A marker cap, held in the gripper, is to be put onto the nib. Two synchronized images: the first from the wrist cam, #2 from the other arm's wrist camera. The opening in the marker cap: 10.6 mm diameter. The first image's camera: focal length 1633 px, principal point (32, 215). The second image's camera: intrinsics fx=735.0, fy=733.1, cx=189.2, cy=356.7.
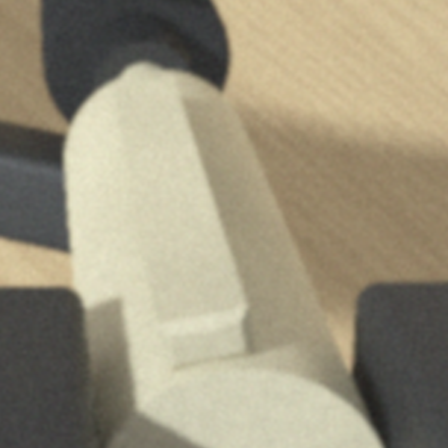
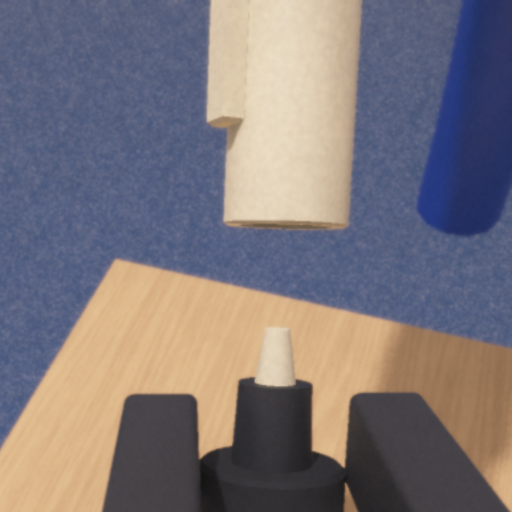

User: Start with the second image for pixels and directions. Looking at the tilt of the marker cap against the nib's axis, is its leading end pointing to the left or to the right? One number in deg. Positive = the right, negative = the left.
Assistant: 0
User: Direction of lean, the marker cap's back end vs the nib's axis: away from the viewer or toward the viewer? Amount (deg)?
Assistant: 0°
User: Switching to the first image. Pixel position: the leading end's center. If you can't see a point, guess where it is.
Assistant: (156, 157)
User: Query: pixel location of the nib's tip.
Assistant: (149, 111)
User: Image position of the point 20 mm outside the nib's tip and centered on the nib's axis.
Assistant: (169, 189)
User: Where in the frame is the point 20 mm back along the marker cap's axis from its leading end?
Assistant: (179, 252)
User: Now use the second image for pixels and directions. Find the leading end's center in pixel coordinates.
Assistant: (285, 226)
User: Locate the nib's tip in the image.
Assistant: (277, 328)
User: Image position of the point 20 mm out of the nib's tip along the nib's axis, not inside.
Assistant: (286, 154)
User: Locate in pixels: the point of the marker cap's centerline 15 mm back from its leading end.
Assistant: (291, 91)
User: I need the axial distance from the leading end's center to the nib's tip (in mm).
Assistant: 12
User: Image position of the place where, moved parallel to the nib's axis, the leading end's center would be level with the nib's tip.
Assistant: (280, 329)
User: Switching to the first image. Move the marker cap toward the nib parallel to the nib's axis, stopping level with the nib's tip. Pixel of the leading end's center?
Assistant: (145, 113)
